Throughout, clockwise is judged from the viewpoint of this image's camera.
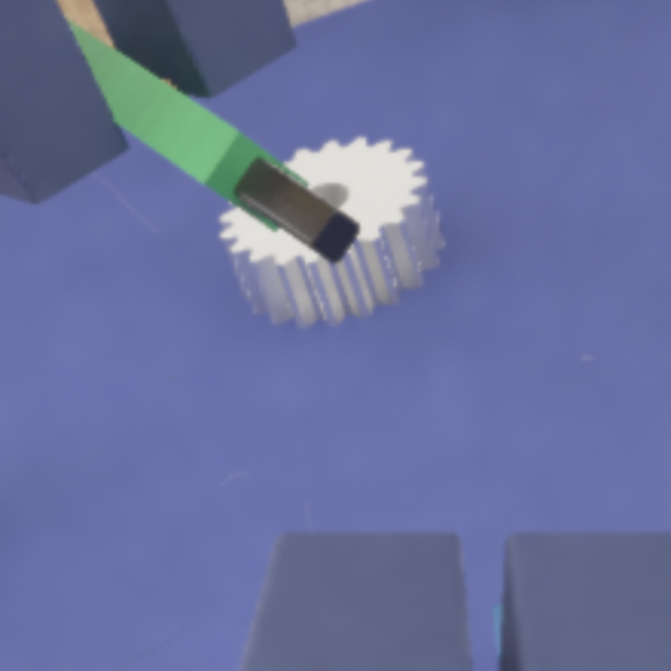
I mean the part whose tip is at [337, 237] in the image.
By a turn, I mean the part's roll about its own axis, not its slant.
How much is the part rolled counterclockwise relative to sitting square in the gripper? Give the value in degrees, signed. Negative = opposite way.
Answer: 30.2
